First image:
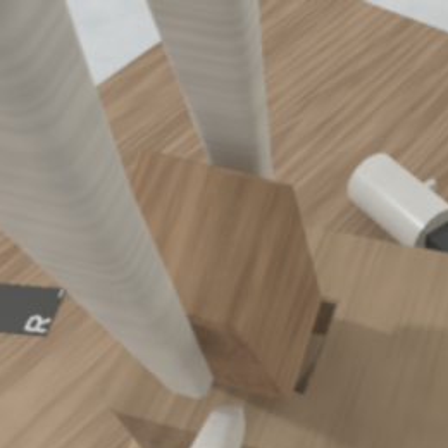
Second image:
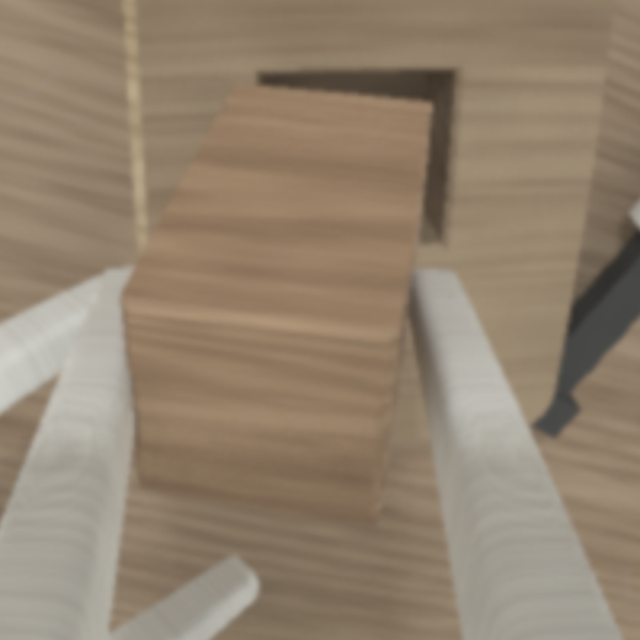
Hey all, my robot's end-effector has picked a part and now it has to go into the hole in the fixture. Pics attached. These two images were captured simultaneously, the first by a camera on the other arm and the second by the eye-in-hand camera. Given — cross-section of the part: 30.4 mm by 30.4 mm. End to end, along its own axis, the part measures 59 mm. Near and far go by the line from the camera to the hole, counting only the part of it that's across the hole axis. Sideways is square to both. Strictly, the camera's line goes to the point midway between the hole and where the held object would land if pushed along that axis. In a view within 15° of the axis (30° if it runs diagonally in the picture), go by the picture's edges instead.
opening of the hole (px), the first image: (267, 333)
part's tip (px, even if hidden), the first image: (254, 336)
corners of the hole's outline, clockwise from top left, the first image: (236, 280), (336, 301), (301, 391), (194, 366)
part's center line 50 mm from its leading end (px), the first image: (202, 258)
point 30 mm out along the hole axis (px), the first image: (247, 259)
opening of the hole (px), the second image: (358, 165)
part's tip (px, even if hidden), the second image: (329, 176)
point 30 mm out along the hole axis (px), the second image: (399, 250)
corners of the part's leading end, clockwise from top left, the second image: (243, 88), (423, 105), (409, 258), (244, 240)
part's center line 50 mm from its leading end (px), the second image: (270, 373)
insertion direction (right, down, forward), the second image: [-0.09, -0.51, 0.85]
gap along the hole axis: 5.6 mm
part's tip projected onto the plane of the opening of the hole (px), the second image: (324, 162)
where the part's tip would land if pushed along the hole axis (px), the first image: (257, 348)
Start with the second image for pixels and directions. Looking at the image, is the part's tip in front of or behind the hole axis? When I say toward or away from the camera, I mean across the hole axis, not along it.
in front
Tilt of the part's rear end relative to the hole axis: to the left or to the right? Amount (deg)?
left, 18.2°
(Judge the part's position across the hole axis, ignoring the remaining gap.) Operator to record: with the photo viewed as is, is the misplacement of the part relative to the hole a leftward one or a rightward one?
Leftward
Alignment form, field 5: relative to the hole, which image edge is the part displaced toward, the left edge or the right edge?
Left edge
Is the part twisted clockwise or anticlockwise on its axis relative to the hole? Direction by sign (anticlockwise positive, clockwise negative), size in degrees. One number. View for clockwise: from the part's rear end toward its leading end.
-0.4
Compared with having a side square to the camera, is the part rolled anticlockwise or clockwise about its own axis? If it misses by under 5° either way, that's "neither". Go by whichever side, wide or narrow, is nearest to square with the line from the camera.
anticlockwise
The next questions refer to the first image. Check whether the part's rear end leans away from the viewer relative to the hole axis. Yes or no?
no
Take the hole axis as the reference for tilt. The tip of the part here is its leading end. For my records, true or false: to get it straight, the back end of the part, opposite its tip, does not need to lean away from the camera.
False
